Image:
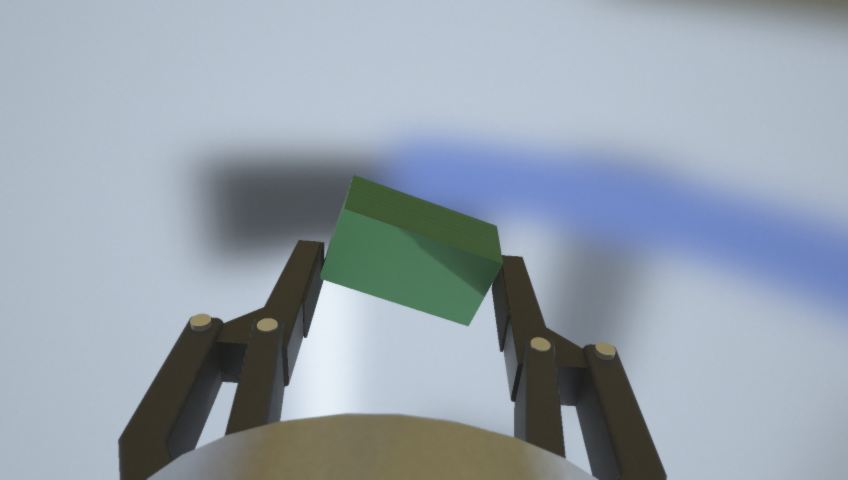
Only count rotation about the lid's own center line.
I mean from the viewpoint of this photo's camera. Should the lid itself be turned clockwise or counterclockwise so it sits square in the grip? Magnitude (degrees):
counterclockwise, 17.0 deg
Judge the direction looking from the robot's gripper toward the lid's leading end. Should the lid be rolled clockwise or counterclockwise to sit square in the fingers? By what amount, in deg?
counterclockwise, 17.0 deg
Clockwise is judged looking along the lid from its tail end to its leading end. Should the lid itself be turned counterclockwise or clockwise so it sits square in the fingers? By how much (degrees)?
counterclockwise, 17.0 deg
